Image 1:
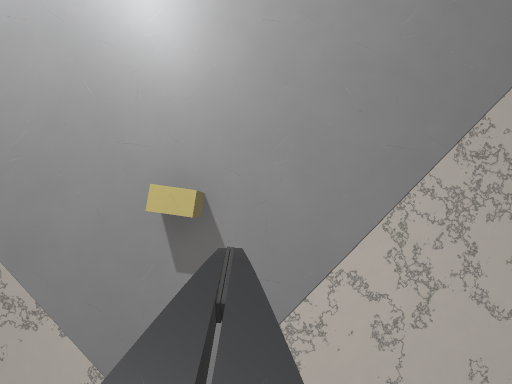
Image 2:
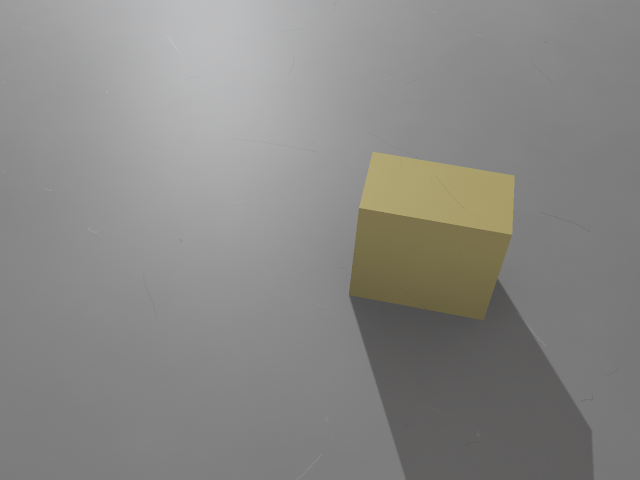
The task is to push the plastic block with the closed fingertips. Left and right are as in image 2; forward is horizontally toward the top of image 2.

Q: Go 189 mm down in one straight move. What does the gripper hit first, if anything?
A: Nothing
